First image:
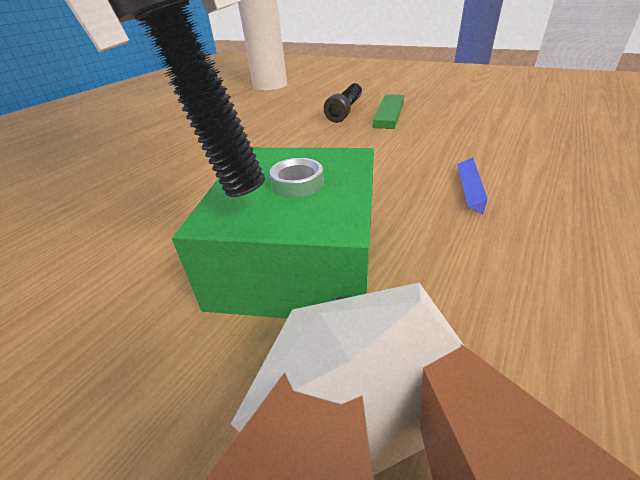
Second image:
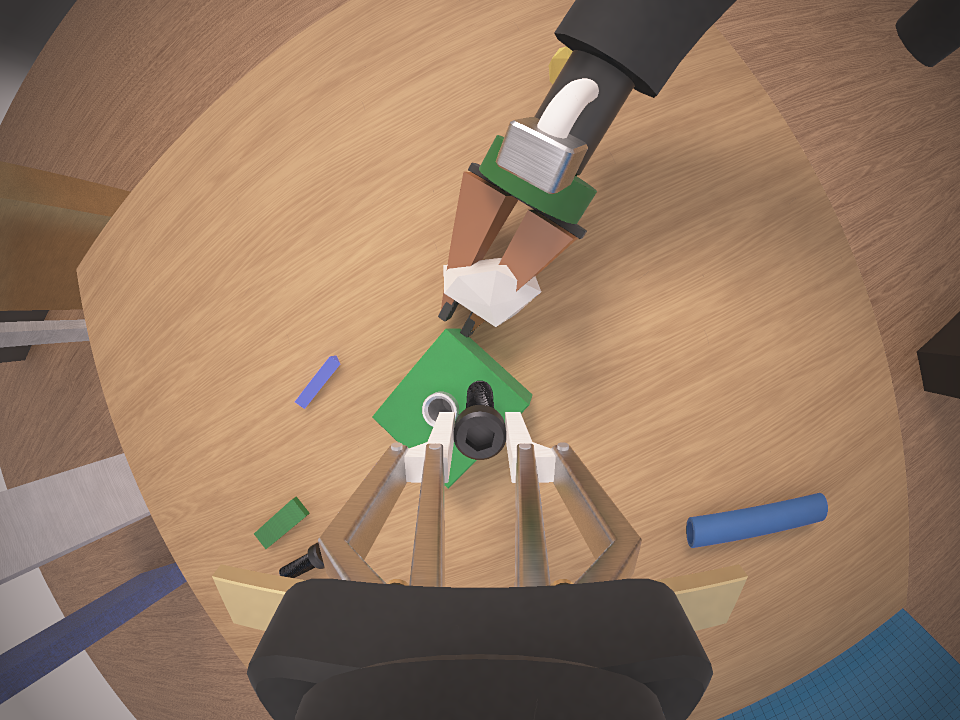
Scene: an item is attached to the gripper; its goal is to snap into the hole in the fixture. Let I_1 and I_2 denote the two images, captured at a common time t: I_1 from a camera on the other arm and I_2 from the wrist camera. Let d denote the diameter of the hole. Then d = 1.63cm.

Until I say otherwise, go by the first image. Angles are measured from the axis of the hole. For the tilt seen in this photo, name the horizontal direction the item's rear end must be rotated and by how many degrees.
Right, 13°

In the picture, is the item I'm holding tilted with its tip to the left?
No

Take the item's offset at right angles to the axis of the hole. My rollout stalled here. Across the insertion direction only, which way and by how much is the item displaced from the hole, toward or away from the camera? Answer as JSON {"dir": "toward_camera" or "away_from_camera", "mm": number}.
{"dir": "toward_camera", "mm": 24}

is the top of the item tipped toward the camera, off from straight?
no

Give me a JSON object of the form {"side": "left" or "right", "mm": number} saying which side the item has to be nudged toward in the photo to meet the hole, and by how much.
{"side": "right", "mm": 21}

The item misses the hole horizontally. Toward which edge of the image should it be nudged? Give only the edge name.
right

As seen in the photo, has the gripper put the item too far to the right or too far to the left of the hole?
It has put it too far to the left.
